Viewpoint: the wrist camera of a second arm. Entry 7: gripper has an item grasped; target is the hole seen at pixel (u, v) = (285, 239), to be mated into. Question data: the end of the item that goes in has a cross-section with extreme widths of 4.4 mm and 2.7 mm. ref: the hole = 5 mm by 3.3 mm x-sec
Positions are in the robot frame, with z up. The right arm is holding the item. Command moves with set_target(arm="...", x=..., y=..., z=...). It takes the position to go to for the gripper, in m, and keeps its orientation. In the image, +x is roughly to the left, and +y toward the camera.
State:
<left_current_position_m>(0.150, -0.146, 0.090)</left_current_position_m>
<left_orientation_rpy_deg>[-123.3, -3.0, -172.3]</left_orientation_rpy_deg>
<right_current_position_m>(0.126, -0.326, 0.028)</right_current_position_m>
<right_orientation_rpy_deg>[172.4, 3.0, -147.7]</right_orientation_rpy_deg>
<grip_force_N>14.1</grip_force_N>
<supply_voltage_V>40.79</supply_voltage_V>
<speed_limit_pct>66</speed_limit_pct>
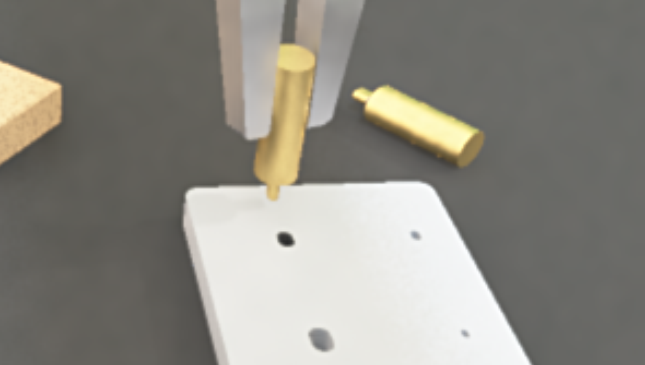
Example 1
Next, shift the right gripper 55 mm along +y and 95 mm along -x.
set_target(arm="right", x=0.031, y=-0.271, z=0.028)
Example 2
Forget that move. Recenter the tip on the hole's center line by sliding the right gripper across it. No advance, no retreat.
set_target(arm="right", x=0.123, y=-0.312, z=0.028)
